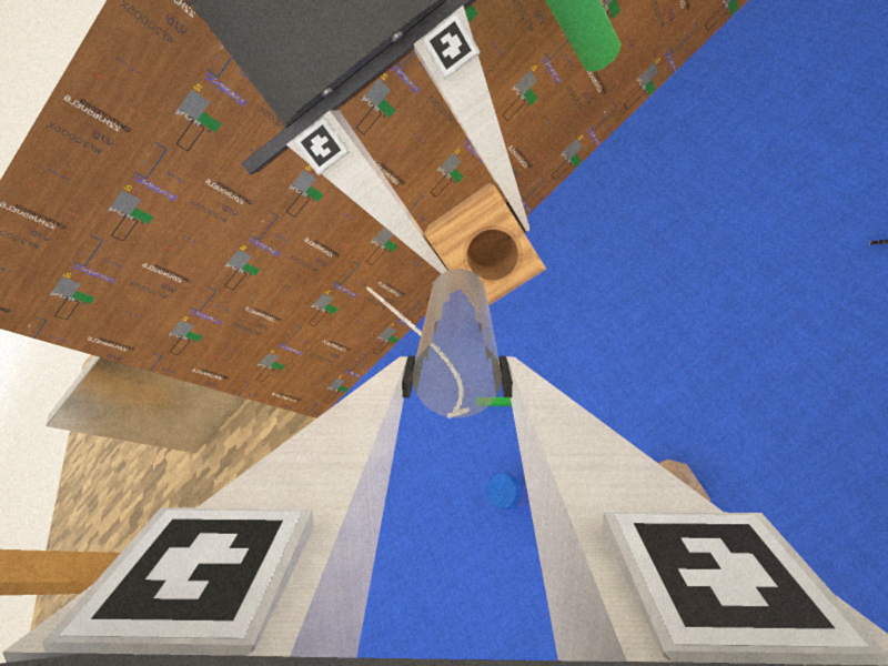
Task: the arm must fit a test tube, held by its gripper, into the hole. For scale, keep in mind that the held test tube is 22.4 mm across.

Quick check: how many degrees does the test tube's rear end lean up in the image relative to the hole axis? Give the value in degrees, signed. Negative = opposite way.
-0.7

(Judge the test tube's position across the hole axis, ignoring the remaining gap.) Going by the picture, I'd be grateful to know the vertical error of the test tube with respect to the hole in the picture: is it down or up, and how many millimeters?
Down, 11.1 mm

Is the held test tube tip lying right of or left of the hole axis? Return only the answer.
left

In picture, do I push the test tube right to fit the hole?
Yes

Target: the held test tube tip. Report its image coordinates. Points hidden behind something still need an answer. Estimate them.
x=458, y=294

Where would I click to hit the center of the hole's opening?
x=492, y=256

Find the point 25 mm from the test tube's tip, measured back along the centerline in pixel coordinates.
x=458, y=312

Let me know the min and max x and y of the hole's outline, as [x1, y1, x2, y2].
[467, 229, 518, 281]

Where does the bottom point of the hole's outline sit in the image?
x=492, y=281

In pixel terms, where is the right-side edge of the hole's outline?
x=518, y=256

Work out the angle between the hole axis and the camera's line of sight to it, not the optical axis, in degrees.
10.7

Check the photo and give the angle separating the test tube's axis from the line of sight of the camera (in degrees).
15.1

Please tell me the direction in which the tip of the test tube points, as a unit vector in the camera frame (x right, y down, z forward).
[0.03, -0.32, 0.95]

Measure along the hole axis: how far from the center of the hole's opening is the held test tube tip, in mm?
Hard to tell when looking along the axis: roughly 20 to 44 mm. A look from the side would settle it.

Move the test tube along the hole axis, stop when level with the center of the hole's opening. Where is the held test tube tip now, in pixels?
x=458, y=279

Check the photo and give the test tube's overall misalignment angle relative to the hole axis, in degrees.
0.7
